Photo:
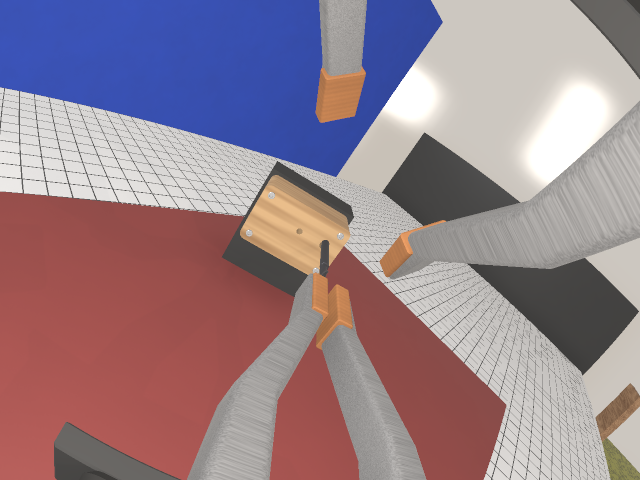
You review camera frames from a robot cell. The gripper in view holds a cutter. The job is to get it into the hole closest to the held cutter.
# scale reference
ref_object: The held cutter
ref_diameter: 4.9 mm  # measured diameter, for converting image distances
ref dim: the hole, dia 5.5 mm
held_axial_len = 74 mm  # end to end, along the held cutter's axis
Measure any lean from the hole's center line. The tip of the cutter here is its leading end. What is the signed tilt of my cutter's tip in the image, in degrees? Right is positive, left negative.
2°

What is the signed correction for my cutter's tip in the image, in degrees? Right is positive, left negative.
-2°

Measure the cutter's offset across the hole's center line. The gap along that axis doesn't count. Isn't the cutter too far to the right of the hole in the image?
Yes

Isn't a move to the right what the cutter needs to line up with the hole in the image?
No

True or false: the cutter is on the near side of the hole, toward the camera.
True

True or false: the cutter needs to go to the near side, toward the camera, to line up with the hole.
False
